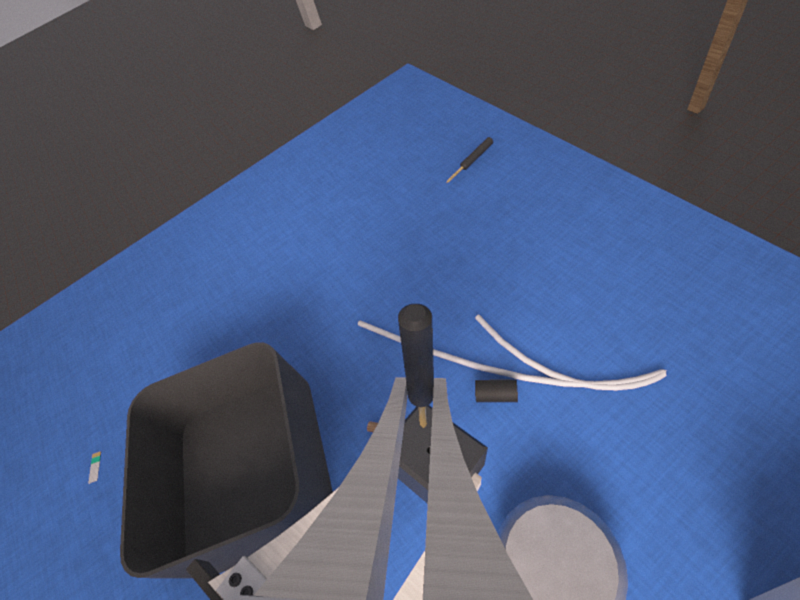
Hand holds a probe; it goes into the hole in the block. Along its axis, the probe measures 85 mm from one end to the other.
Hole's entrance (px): (430, 449)
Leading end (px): (423, 427)
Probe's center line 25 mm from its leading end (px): (421, 402)
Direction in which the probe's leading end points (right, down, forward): [0.07, 0.62, 0.78]
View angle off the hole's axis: 21 degrees
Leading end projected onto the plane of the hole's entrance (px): (425, 448)
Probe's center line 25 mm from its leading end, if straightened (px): (421, 401)

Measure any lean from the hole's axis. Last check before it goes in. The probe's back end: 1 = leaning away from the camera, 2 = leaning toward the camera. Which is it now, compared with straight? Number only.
2

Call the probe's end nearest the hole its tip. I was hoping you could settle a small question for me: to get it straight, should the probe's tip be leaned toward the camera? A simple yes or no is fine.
Yes

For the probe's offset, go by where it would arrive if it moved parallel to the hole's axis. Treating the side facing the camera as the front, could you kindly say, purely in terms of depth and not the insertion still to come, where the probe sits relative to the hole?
Behind it

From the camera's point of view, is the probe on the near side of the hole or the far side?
The far side.

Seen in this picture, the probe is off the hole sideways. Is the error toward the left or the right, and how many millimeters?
Toward the left, 2.3 mm

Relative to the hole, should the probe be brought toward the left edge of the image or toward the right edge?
It should be brought toward the right edge.
